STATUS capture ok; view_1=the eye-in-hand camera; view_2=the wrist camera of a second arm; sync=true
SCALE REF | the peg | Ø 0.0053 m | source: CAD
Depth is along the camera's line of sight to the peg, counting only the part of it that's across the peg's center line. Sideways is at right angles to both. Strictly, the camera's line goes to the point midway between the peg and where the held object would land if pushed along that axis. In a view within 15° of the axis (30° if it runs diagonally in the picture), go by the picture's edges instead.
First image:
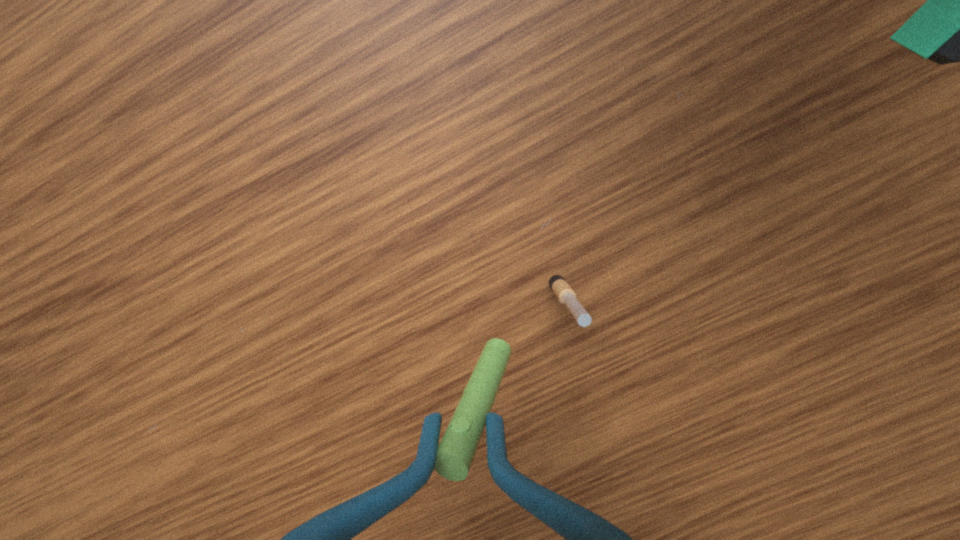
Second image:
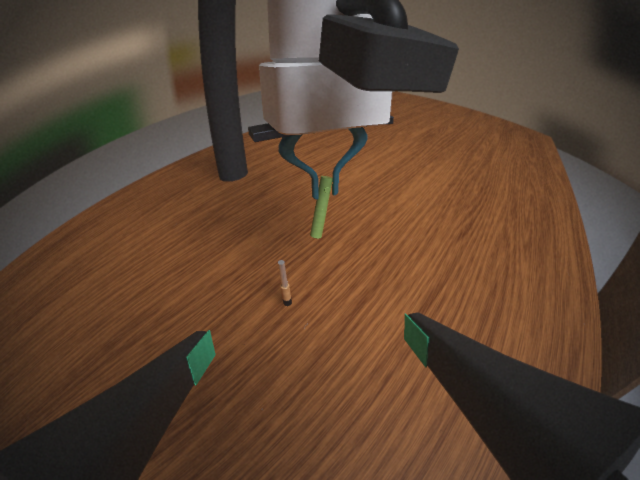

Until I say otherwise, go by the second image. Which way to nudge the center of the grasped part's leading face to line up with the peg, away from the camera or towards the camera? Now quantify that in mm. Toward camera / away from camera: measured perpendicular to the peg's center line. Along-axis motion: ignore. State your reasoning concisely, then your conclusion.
The second image: leading end at x=315, y=236, peg at x=281, y=262
The first image: leading end at x=498, y=349, peg at x=584, y=320
Let g be the gap along the axis, d the offset away from the second image's camera, and s the offset to the right in the second image
s ≈ 29.8 mm
In the second image it looks 17.0 mm out along the axis: 0.72 g + 0.69 d - 0.06 s = 17.0
In the first image it looks -30.7 mm across the axis (right is positive): -0.81 d - 0.58 s = -30.7
Solving: g = 10.2 mm, d = 16.6 mm
=> 16.6 mm towards
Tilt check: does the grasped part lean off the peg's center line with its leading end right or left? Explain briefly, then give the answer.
Leading end at x=315, y=236
30 mm back along its center line: x=322, y=201
If it were straight, that would be at x=314, y=205
The difference has a component of 8.5 px right
At about 1.29 px/mm, that's 8.5 / 1.29 = 6.6 mm
Its rear end leans asin(6.6 / 30) = 13° that way, so its leading end points left
=> Left
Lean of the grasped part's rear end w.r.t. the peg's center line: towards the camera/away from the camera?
Away
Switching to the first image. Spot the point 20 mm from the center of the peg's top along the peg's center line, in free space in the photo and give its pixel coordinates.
x=600, y=342
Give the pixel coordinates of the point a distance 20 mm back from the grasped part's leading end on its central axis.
x=482, y=386
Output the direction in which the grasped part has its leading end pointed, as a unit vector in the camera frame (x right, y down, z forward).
[0.29, -0.41, 0.86]
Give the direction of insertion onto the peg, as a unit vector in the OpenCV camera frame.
[0.00, -0.23, 0.97]
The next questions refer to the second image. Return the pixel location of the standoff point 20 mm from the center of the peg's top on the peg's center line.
x=278, y=243
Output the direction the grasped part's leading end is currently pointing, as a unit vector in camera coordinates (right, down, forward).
[-0.18, 0.91, 0.37]
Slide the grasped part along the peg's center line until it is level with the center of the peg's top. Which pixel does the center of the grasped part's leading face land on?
x=316, y=245
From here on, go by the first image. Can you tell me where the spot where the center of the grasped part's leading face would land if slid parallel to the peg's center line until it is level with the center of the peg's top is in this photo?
x=496, y=337
